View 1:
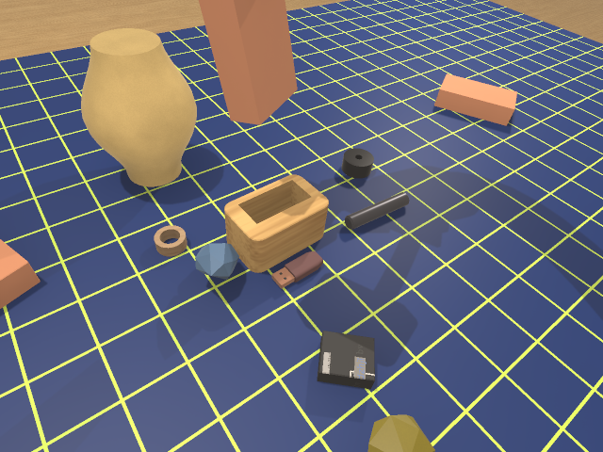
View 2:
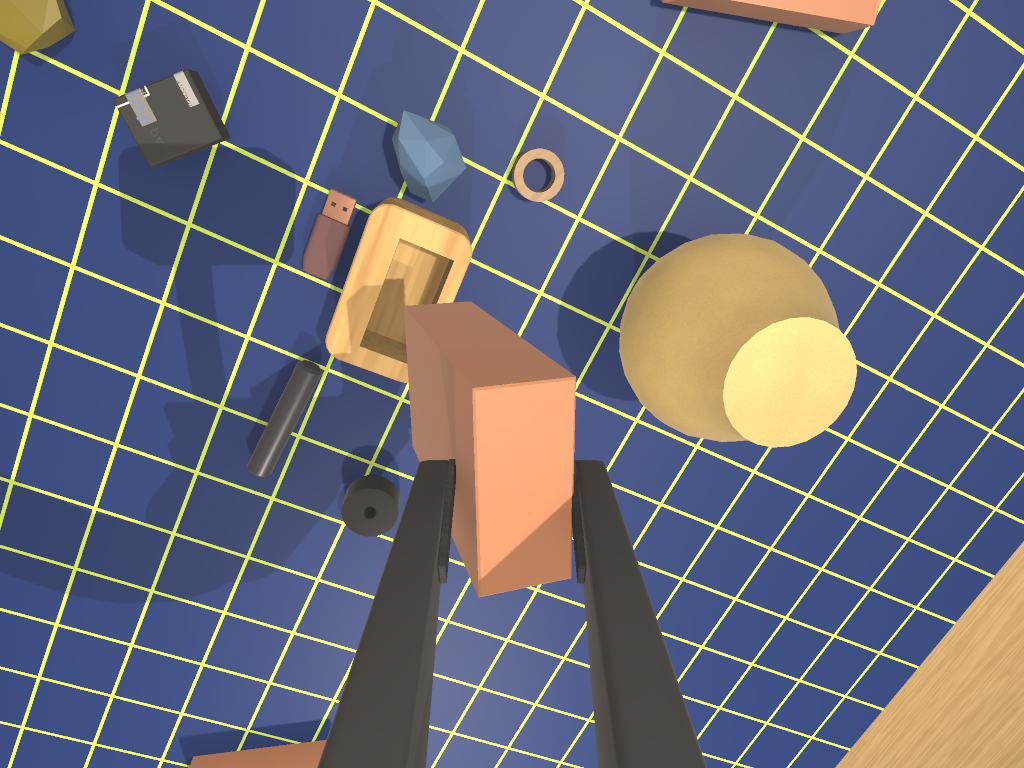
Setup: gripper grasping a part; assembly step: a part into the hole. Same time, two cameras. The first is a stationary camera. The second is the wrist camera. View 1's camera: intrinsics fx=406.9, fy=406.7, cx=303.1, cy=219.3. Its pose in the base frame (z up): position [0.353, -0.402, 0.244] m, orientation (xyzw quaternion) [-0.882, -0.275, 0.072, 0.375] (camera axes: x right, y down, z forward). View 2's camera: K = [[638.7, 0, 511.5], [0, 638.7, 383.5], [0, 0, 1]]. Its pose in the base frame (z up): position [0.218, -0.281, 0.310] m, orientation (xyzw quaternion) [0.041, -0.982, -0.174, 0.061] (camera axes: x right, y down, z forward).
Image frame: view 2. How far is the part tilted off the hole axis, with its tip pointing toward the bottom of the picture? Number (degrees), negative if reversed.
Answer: 2
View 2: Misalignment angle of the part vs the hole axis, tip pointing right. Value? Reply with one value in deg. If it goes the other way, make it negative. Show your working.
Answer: Tip at [440, 374]
50 mm back along its center line: [480, 428]
If it were straight, that would be at [441, 438]
The difference has a component of 39.3 px right
At about 3.81 px/mm, that's 39.3 / 3.81 = 10.3 mm
Its tail end leans asin(10.3 / 50) = 12° that way, so its tip points left
Answer: -12
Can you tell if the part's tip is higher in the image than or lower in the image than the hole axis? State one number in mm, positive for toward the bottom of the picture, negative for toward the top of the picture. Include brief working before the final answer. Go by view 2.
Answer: Tip at [440, 374], hole at [406, 304]
Gap along the axis ≈ 71.1 mm
Pushed straight in, it lands at [440, 320]
Its miss has a component of 17.4 px toward the bottom of the picture
Scale that way ≈ 2.24 px/mm
Offset = 17.4 / 2.24 = 7.8 mm
Answer: 7.8
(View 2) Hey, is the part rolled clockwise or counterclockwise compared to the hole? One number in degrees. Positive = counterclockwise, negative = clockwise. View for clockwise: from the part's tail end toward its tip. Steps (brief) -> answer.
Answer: Across its tip, its midline runs from [409, 377] to [471, 371]
Matched to the hole, that would run from [411, 365] to [468, 383]
So it's rolled about 24° counterclockwise
Answer: 24
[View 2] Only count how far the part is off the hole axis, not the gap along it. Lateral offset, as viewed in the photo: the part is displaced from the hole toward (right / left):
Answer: Right
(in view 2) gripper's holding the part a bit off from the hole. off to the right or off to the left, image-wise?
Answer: to the right
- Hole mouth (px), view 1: [275, 200]
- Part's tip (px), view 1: [265, 105]
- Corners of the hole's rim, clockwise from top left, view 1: [238, 204], [292, 179], [311, 196], [256, 224]
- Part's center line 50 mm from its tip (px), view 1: [249, 23]
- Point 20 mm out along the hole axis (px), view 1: [276, 180]
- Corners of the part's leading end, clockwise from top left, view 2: [405, 307], [469, 302], [473, 436], [413, 444]
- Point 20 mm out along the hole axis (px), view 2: [403, 315]
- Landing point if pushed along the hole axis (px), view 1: [264, 188]
